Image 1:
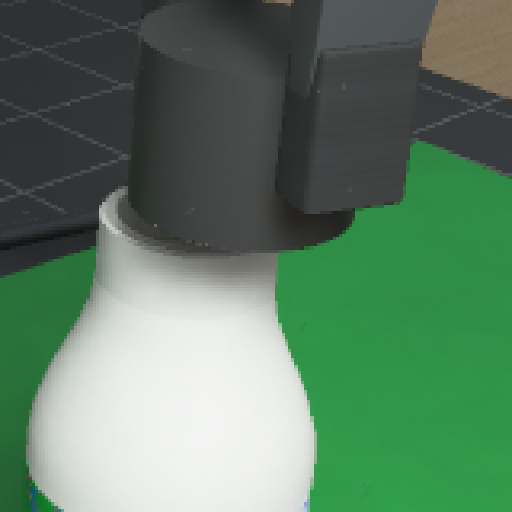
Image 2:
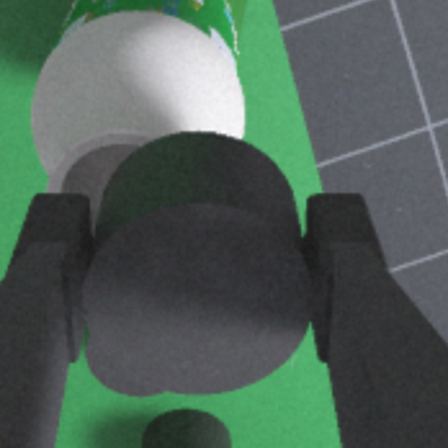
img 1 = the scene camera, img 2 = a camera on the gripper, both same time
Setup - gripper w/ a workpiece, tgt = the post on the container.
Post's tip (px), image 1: (191, 213)
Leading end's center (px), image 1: (240, 201)
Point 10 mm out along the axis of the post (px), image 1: (196, 155)
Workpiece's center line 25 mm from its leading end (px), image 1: (255, 45)
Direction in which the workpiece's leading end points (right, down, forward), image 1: [-0.07, 0.95, 0.31]
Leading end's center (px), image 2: (198, 221)
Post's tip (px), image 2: (124, 203)
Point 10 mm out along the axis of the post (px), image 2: (119, 230)
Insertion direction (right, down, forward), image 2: [0.00, -0.34, 0.94]
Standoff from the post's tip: 0.8 cm
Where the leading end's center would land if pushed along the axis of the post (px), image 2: (198, 200)
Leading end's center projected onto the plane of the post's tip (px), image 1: (235, 249)
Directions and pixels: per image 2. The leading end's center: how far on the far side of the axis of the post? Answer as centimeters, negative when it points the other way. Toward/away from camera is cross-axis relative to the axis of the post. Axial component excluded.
-0.2
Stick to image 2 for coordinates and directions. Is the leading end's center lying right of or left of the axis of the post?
Right
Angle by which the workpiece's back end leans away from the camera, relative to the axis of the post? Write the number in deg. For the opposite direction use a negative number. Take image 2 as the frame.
0
